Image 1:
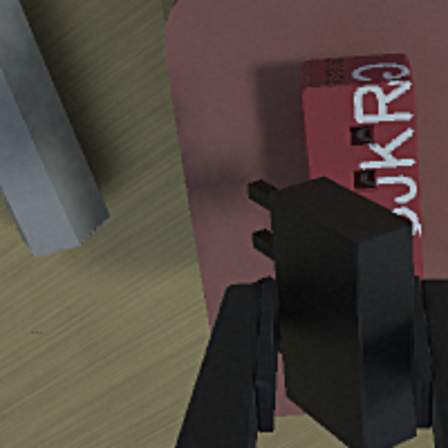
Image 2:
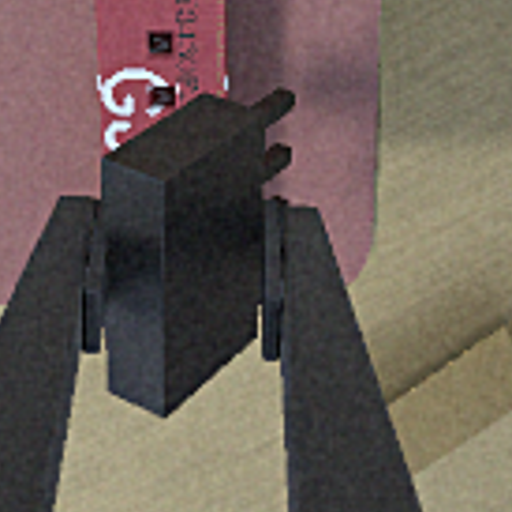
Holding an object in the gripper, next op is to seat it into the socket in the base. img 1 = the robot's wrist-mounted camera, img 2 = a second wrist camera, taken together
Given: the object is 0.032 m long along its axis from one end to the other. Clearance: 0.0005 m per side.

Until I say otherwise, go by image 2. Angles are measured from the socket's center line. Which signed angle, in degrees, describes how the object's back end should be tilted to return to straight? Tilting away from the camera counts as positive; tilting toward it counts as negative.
-5°

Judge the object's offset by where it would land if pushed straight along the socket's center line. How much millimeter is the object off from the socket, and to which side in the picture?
16.5 mm to the right

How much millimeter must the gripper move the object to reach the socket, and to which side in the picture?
16.5 mm to the left

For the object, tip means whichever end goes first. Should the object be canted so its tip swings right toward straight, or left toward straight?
Left

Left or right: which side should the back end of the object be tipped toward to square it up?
Right

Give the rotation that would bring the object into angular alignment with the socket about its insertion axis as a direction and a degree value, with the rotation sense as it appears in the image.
anticlockwise 3 deg

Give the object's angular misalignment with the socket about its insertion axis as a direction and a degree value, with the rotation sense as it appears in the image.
clockwise 3 deg

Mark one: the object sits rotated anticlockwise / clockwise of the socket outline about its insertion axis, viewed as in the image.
clockwise
